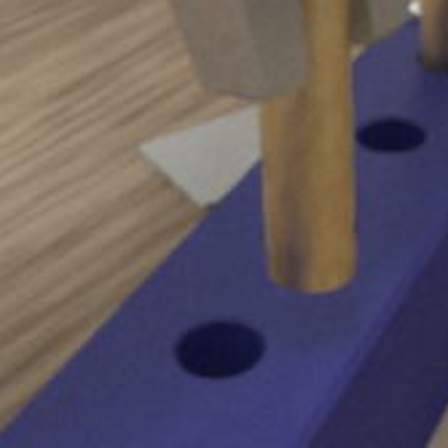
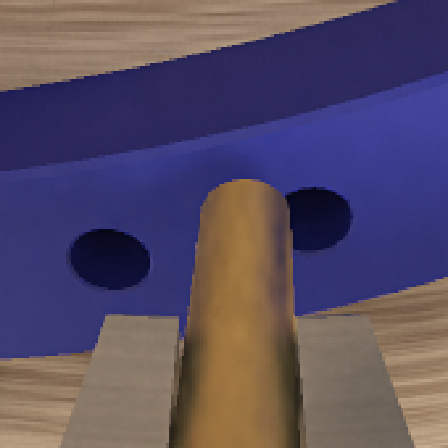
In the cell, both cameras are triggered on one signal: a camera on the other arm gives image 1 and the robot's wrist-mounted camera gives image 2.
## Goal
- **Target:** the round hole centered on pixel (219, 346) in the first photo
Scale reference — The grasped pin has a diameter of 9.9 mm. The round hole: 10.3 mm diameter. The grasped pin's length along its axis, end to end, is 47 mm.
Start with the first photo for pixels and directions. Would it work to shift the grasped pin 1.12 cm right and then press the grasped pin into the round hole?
Not yet. That move goes the wrong way. Move the grasped pin 1.12 cm left. Then slide it straight in.
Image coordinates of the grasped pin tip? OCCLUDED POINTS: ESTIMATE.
[311, 266]
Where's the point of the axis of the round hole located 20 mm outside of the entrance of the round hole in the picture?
[204, 201]
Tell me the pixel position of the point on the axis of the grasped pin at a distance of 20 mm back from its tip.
[305, 109]
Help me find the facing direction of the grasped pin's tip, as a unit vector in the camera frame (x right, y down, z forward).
[0.07, 0.91, 0.42]
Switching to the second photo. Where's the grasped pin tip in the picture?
[245, 214]
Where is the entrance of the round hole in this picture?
[311, 222]
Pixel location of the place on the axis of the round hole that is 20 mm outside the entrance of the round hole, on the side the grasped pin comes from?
[324, 311]
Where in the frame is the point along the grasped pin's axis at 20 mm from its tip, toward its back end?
[241, 313]
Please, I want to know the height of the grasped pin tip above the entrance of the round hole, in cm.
1.01
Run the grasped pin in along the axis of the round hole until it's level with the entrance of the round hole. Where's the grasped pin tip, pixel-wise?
[244, 174]
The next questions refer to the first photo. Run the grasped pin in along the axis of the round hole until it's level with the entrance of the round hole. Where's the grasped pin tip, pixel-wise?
[315, 337]
